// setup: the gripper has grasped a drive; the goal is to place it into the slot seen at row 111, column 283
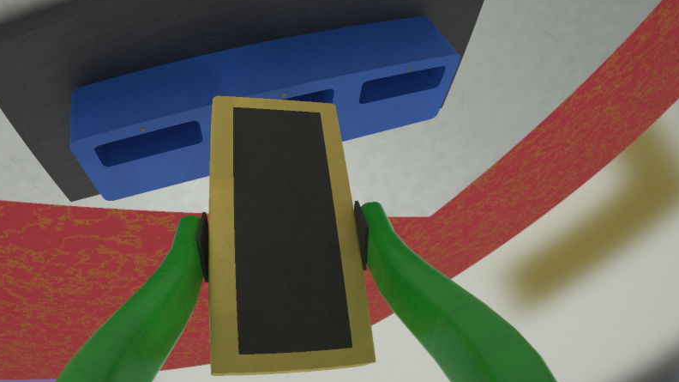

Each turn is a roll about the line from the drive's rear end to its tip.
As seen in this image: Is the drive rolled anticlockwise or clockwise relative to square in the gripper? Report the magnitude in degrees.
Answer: 12.2 deg clockwise
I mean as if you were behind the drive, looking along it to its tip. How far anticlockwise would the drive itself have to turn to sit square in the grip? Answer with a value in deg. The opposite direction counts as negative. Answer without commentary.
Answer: 12.2
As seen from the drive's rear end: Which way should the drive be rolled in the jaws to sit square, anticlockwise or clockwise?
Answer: Anticlockwise
